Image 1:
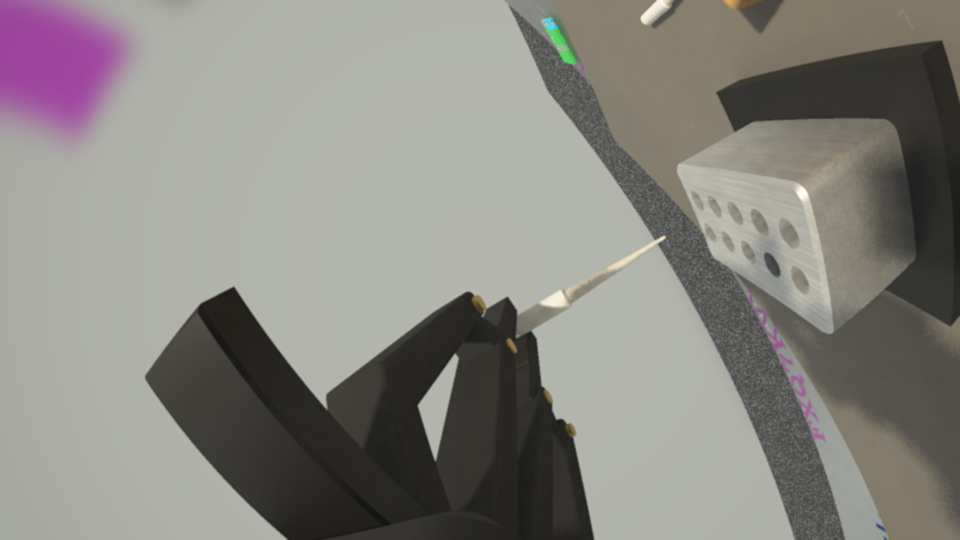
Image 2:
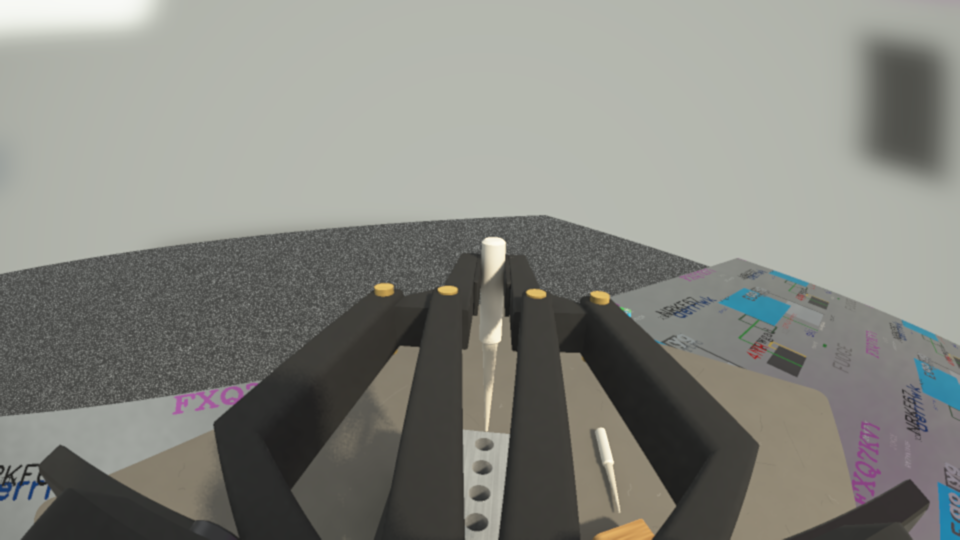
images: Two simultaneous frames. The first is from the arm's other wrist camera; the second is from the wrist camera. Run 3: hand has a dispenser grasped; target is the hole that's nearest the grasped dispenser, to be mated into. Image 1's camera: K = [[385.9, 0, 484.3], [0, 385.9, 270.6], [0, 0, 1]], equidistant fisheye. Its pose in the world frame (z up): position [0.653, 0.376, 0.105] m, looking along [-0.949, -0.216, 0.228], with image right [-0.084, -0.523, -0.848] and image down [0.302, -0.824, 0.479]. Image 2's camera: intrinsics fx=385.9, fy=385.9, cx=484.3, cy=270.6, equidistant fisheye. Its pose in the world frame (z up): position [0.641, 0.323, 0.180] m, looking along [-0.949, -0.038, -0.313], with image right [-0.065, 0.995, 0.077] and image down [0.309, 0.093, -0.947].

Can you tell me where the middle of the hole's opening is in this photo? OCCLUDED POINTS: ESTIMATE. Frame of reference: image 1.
(714, 206)
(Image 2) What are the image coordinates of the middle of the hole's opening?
(482, 467)
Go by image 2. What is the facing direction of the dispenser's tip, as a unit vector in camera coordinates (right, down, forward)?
[-0.03, 0.95, 0.31]
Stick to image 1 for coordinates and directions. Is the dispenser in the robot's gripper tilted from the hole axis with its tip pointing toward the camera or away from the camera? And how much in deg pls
toward, 1°
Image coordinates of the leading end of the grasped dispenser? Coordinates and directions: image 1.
(665, 236)
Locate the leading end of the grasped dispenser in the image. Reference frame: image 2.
(486, 430)
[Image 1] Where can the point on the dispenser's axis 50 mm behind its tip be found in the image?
(549, 307)
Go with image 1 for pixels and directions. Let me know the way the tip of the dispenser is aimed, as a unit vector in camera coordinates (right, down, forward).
[0.82, -0.52, -0.24]
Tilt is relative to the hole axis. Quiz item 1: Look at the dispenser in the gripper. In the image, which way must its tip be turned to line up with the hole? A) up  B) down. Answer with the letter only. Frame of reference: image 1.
B
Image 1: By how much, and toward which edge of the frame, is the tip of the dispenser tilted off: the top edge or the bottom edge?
3° toward the top edge
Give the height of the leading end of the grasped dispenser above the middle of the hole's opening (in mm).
23.5 mm
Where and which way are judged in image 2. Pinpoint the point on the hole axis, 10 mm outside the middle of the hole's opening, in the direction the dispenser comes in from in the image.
(483, 452)
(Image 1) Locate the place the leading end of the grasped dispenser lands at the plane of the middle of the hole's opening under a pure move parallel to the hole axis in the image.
(715, 206)
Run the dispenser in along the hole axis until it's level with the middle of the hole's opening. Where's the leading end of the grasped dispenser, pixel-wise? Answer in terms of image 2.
(482, 468)
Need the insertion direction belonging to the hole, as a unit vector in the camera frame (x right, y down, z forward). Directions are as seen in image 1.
[0.85, -0.48, -0.23]
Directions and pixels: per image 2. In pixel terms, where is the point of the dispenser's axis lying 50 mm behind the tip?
(490, 320)
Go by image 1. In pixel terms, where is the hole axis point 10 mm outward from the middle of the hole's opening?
(694, 219)
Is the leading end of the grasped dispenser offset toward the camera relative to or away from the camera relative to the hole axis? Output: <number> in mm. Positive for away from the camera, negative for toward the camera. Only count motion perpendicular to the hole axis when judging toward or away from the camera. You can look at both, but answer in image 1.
-0.8
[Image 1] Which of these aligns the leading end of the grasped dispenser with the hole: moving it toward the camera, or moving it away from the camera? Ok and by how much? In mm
away, 0.8 mm
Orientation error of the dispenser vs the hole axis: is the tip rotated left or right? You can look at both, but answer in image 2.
right
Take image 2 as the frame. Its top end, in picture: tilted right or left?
left
